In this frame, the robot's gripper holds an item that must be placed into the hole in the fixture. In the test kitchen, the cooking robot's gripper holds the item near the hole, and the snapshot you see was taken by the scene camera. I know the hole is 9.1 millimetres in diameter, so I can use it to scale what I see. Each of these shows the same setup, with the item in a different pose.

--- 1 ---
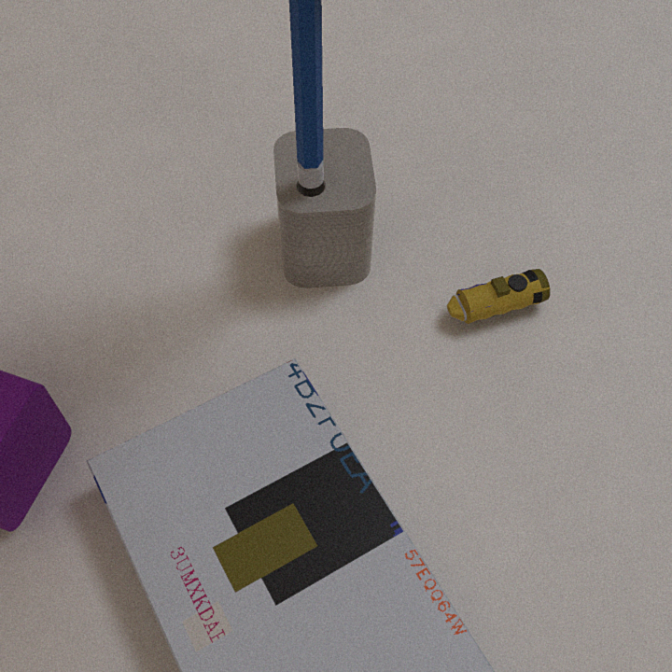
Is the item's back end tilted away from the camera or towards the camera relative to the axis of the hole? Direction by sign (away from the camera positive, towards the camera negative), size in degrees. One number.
0
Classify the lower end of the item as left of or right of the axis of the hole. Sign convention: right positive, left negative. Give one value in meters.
0.0000
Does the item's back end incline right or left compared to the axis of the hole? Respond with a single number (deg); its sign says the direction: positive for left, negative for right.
0
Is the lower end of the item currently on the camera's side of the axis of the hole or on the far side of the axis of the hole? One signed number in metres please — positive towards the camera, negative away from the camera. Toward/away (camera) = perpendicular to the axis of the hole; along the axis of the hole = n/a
0.0000
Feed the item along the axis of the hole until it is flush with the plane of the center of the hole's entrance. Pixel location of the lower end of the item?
[311, 185]

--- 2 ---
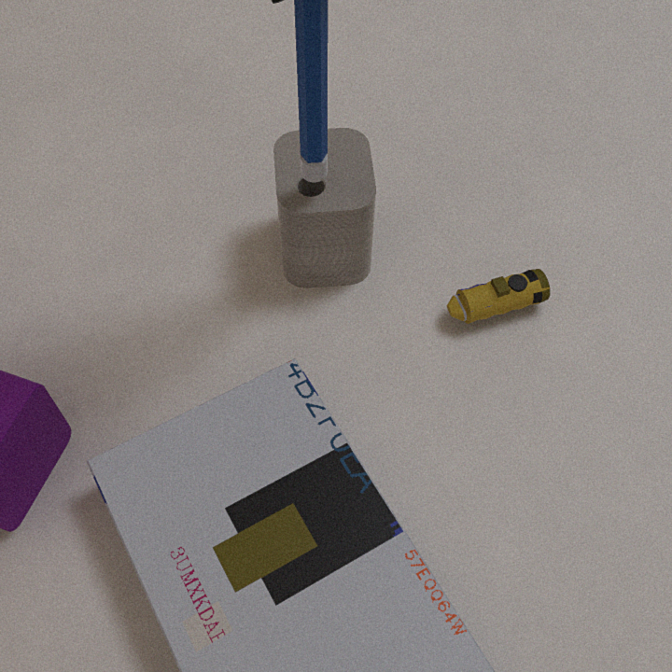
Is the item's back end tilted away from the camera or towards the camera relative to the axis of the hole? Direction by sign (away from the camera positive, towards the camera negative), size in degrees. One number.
-3
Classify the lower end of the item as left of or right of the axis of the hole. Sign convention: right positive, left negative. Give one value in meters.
0.0011
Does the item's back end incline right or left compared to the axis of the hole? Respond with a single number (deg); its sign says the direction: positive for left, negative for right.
0
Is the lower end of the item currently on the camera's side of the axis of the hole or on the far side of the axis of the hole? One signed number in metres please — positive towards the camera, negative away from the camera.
0.0028
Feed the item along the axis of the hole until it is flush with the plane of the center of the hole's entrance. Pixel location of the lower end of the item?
[314, 191]

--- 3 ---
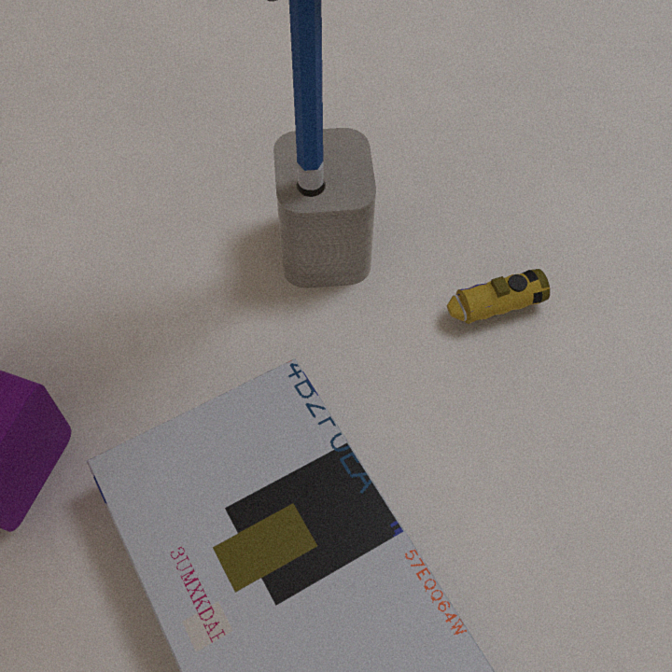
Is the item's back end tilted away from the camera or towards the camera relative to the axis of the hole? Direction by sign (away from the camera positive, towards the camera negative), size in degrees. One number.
0
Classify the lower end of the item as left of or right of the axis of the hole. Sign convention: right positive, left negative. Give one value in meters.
-0.0001
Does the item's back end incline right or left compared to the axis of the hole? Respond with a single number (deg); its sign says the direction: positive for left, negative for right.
0
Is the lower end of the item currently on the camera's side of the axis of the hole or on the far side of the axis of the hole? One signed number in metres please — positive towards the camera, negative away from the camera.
-0.0002
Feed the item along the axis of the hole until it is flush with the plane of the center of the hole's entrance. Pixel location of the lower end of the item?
[310, 185]

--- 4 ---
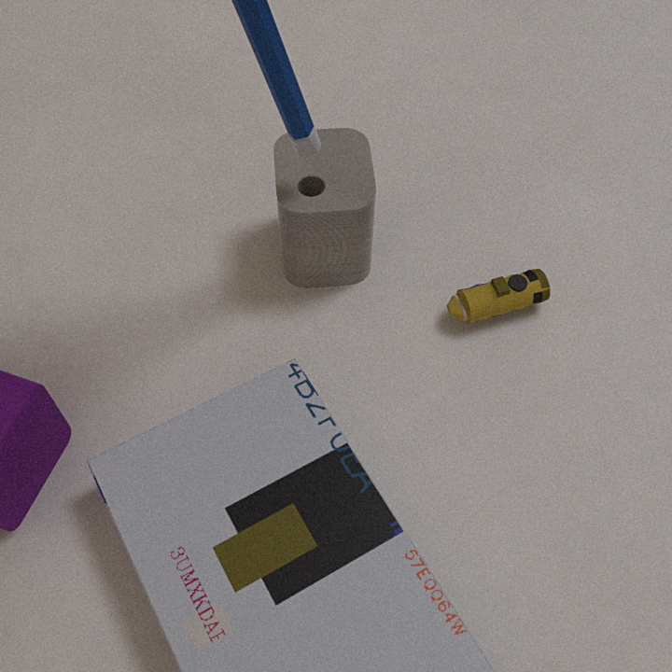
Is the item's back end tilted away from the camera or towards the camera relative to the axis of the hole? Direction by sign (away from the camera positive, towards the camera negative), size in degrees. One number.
-6
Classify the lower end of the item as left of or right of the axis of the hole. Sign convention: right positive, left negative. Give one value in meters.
-0.0004
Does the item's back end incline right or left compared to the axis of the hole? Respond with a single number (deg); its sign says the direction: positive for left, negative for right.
13
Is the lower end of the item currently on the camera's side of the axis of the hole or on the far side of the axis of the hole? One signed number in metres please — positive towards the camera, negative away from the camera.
-0.0015
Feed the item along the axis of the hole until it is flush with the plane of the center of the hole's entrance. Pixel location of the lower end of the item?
[309, 182]

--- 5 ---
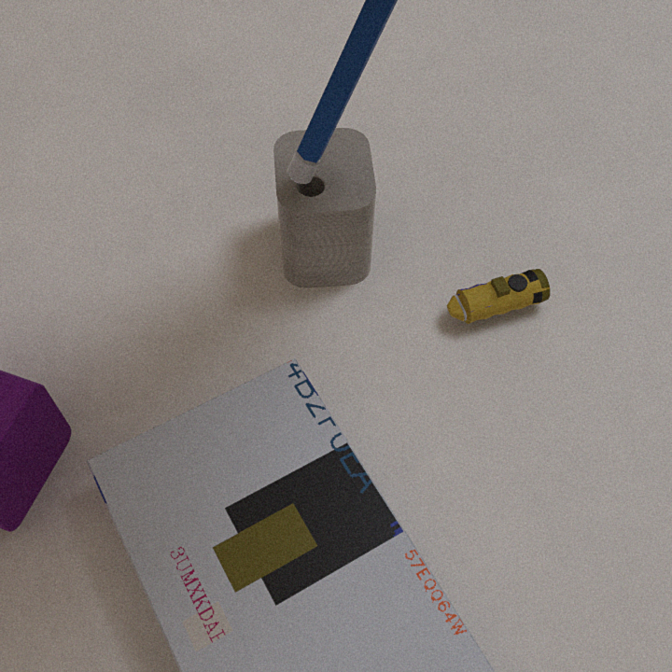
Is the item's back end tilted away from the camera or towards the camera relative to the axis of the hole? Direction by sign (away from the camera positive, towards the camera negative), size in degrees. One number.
9
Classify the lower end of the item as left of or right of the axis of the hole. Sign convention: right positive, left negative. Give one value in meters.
-0.0042
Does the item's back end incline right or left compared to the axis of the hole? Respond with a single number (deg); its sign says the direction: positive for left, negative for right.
-23
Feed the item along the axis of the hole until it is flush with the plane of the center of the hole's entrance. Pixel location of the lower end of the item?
[298, 185]

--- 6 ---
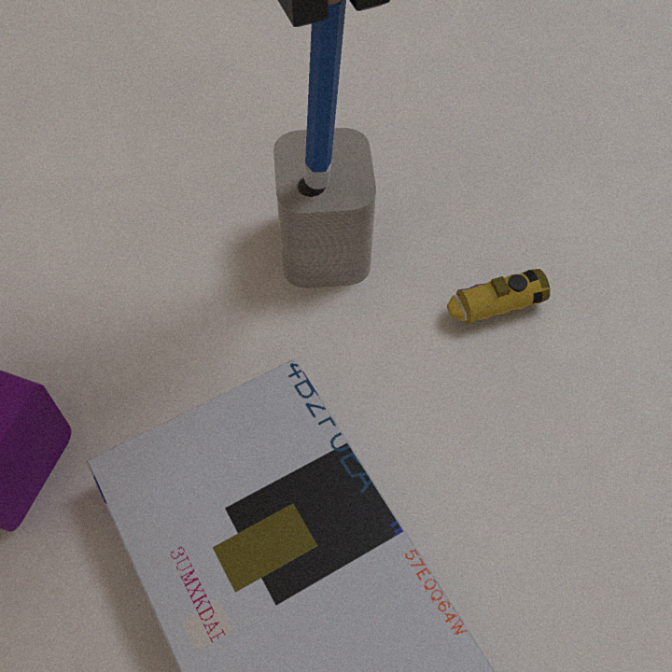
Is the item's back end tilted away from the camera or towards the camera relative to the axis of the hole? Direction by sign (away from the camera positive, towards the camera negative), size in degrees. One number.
-7
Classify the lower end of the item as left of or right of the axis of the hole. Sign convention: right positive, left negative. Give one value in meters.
0.0020
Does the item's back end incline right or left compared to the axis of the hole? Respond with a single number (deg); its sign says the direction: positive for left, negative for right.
-3
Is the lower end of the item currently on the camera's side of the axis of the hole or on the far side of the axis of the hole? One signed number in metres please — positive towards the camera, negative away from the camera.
-0.0017
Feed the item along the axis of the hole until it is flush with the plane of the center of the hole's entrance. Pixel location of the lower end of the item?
[317, 181]

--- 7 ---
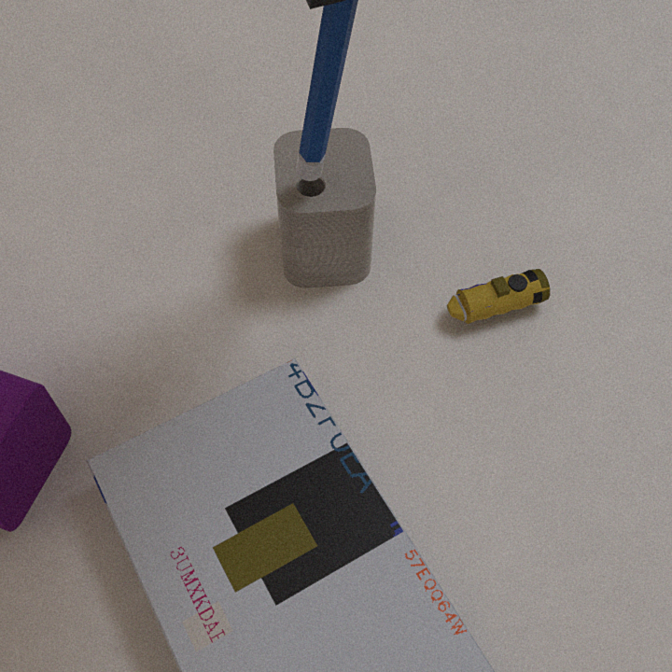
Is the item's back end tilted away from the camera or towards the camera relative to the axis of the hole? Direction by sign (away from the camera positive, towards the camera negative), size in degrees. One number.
-5
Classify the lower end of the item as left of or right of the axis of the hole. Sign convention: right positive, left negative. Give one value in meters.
-0.0007
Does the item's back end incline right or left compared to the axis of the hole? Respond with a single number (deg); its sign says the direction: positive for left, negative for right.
-8
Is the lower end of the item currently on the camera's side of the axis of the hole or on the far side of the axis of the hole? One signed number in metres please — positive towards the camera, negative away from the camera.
0.0012
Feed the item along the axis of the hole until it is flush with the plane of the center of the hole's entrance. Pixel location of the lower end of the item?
[309, 188]

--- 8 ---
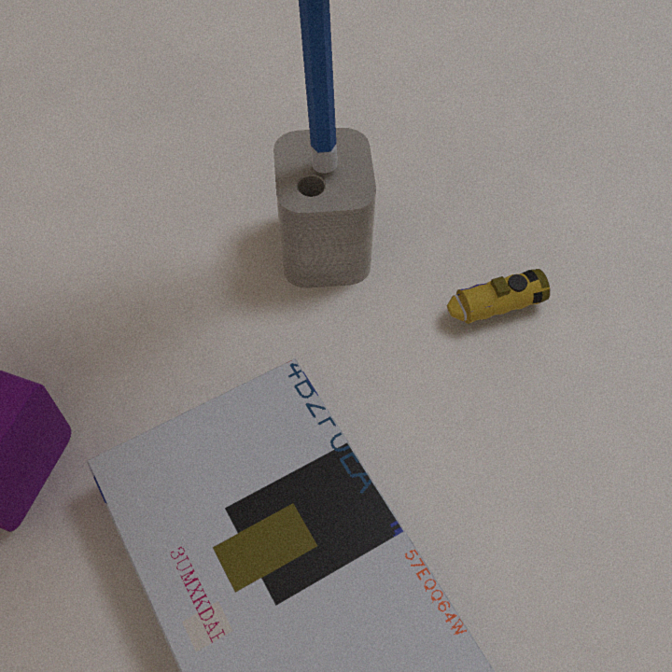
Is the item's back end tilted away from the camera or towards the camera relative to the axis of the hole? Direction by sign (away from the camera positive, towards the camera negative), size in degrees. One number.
2
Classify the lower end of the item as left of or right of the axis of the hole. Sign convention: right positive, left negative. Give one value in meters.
0.0048
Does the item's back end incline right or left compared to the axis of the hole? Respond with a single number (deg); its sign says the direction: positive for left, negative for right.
2
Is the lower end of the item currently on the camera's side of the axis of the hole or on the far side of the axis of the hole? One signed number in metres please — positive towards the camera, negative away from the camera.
-0.0071
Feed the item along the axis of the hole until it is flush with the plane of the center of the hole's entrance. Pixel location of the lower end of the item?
[325, 169]
